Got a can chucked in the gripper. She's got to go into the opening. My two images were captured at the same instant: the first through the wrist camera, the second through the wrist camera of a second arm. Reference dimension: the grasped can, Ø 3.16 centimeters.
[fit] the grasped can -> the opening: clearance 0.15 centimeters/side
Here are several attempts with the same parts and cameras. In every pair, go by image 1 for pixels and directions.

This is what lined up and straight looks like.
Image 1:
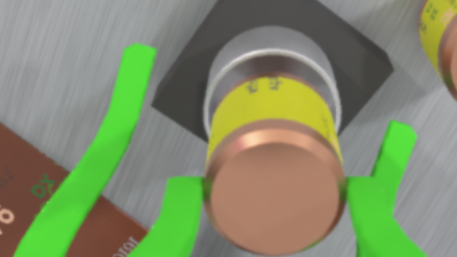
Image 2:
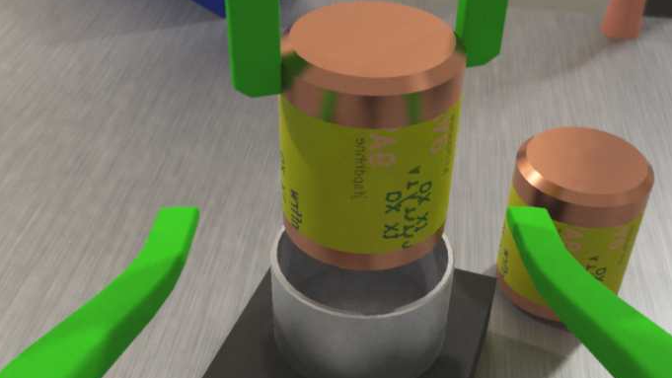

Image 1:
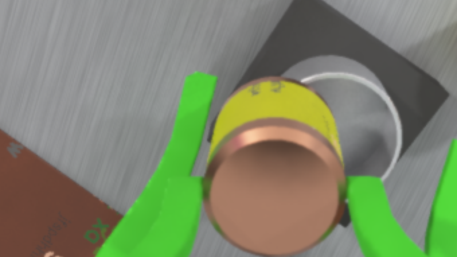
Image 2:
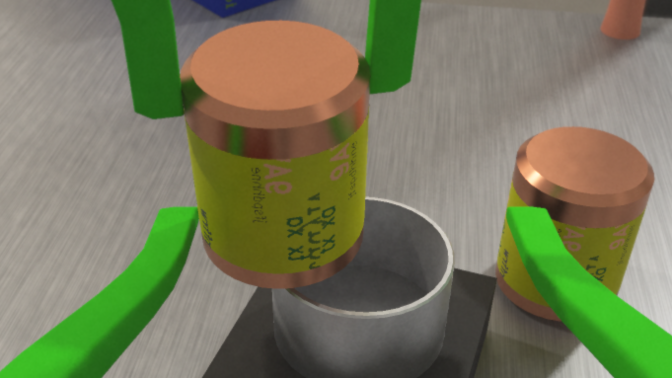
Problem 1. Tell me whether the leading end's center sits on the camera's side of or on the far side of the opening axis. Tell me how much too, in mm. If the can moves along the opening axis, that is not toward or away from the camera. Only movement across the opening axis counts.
Camera's side, 6 mm
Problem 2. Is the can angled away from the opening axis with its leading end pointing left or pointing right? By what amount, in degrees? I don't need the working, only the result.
Right, 1.8°
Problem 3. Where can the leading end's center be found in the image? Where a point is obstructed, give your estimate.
(275, 132)
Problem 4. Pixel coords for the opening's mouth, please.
(332, 141)
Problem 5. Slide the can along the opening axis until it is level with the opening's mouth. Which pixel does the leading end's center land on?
(275, 128)
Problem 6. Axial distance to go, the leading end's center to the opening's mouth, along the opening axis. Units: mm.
4 mm

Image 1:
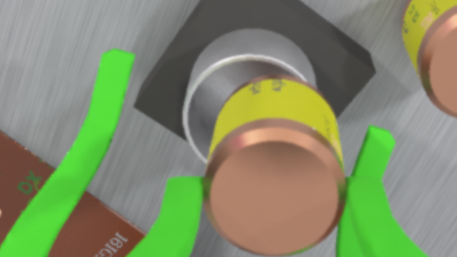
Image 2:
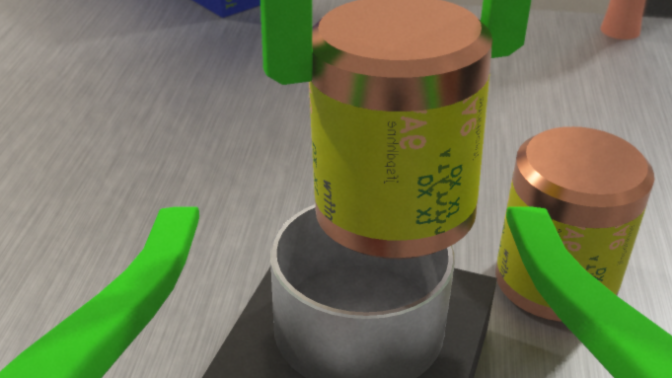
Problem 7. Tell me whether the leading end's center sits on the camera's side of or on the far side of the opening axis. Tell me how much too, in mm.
Camera's side, 1 mm
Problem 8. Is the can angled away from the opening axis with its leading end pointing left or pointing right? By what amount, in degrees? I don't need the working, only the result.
Right, 1.3°
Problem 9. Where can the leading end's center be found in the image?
(276, 130)
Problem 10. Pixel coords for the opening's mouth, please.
(251, 121)
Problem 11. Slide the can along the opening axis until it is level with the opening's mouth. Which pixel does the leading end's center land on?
(276, 119)
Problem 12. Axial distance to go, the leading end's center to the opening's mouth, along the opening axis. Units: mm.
7 mm
